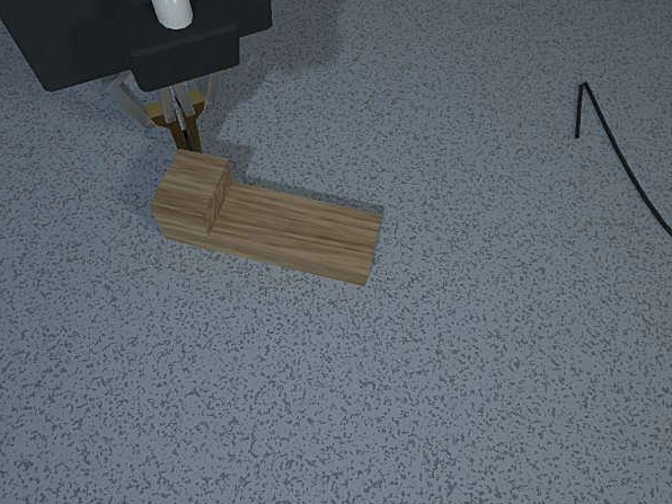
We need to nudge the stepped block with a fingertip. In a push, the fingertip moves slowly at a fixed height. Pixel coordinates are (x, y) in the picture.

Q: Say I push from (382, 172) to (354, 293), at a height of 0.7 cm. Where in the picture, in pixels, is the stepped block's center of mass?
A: (253, 218)

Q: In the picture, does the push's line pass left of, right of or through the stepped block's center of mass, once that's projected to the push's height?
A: Right of it

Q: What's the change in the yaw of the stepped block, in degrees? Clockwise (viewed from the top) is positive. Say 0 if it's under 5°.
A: 34
